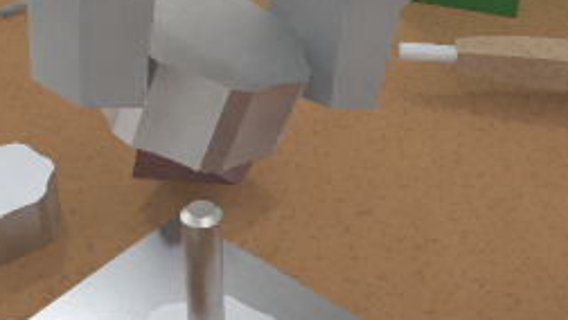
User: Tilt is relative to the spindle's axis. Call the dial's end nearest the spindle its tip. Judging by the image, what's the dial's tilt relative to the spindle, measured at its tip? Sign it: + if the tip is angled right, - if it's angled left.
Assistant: -19°
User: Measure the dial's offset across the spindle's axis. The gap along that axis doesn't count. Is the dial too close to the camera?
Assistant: No.
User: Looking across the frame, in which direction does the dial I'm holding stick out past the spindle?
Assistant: To the left.
